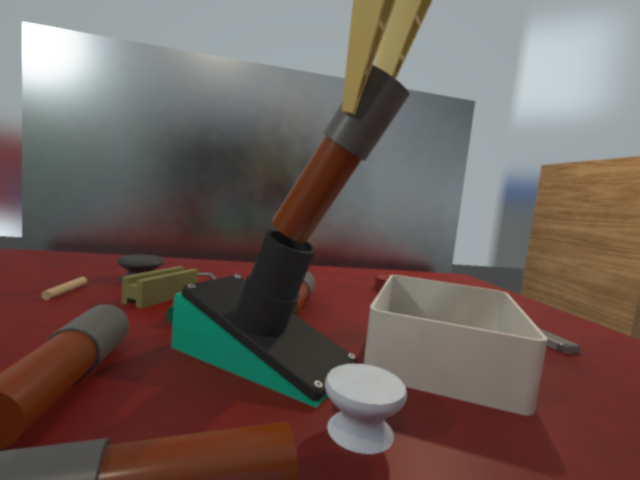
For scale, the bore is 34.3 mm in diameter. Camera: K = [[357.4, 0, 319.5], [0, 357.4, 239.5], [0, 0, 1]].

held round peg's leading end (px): (289, 230)
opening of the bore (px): (291, 240)
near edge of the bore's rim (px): (289, 247)
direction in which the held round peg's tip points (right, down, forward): [-0.54, 0.79, 0.28]
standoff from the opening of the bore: 7 mm
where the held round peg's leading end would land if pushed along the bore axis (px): (286, 238)
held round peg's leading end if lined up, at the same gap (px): (294, 232)

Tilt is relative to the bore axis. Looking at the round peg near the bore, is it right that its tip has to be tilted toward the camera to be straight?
Yes

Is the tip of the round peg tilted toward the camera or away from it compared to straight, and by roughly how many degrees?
Away from the camera, 3°

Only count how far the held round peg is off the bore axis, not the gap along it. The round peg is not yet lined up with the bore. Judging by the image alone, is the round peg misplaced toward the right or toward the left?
Toward the left

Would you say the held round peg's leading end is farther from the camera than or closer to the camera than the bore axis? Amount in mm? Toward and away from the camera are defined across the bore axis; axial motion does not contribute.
Can't tell exactly from this view: probably between 3 mm closer and 8 mm farther. I'd look again from closer, or from another side.
